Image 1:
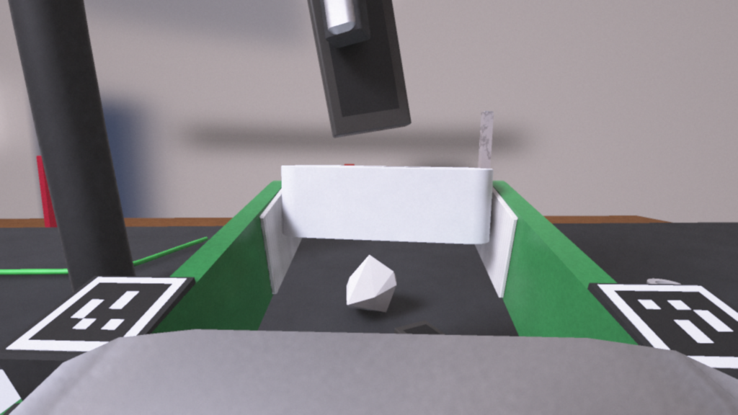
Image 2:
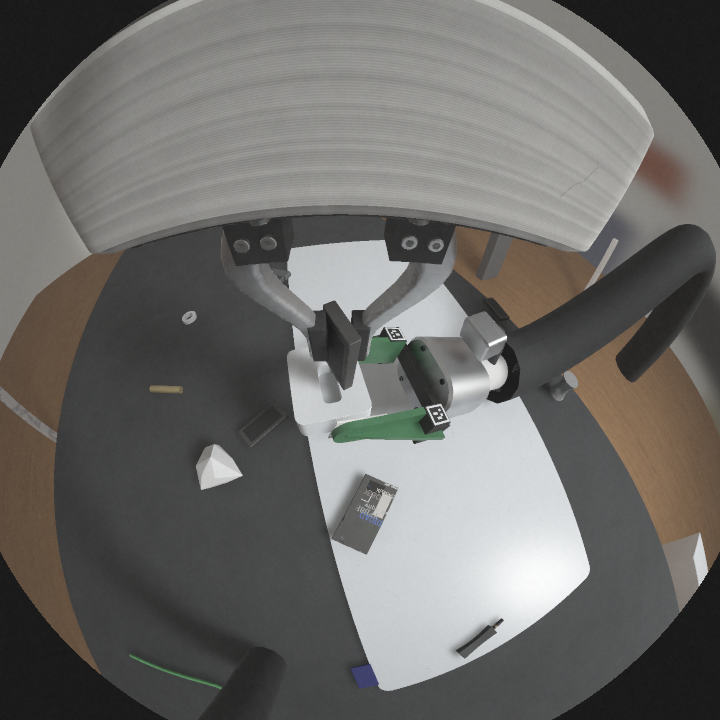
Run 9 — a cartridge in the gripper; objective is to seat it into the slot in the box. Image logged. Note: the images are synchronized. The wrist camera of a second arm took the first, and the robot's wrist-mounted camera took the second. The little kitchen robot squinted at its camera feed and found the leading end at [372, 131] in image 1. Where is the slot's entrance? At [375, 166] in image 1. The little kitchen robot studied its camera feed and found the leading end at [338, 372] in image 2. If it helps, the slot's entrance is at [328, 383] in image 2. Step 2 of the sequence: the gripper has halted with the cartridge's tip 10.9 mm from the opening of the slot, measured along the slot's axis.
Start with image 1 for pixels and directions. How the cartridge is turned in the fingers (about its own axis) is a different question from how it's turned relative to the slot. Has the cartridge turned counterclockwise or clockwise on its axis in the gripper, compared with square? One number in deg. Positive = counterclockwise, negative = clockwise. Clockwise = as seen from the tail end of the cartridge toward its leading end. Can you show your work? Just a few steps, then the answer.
Across its leading end, its midline runs from [333, 137] to [409, 125]
Square in the fingers, that would run from [336, 138] to [410, 122]
So it's rolled about 28° counterclockwise
So: 28

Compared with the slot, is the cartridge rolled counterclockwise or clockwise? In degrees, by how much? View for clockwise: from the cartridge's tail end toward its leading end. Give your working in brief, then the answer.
Across its leading end, its midline runs from [333, 137] to [409, 125]
Matched to the slot, that would run from [334, 138] to [411, 123]
So it's rolled about 17° counterclockwise
So: Counterclockwise, 17 degrees

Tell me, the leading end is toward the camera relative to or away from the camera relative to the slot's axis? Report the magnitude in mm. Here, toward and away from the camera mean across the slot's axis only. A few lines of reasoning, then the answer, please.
Image 1: leading end at [372, 131], slot at [375, 166]
Image 2: leading end at [338, 372], slot at [328, 383]
Let g be the gap along the axis, d the offset away from image 1's camera, and s the offset to the right in image 1
s ≈ -1.3 mm
In image 1 it looks 10.8 mm out along the axis: 1.0 g + 0.01 d = 10.8
In image 2 it looks 6.5 mm across the axis (right is positive): -0.98 d - 0.19 s = 6.5
Solving: g = 10.9 mm, d = -6.4 mm
So: Toward, 6.4 mm

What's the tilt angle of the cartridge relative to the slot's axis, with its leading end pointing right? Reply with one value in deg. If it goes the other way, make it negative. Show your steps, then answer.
Leading end at [372, 131]
20 mm back along its center line: [360, 63]
If it were straight, that would be at [373, 62]
The difference has a component of 12.7 px left
At about 3.35 px/mm, that's 12.7 / 3.35 = 3.8 mm
Its tail end leans asin(3.8 / 20) = 11° that way, so its leading end points right
So: 11

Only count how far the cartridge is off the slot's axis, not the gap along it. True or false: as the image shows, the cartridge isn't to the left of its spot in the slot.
False

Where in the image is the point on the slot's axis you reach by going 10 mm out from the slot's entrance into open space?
[376, 135]

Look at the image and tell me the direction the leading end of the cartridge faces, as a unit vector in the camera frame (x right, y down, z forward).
[0.17, 0.98, 0.12]

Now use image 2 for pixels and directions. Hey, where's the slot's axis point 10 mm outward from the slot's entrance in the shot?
[327, 374]

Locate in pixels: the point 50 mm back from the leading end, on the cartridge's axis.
[341, 324]

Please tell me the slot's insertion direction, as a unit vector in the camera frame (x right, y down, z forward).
[-0.04, 0.61, 0.79]

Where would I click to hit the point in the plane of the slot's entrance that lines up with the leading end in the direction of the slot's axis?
[338, 381]

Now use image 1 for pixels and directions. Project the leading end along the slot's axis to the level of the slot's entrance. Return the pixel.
[371, 166]

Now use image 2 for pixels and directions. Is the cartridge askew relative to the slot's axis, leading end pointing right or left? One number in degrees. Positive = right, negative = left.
-2
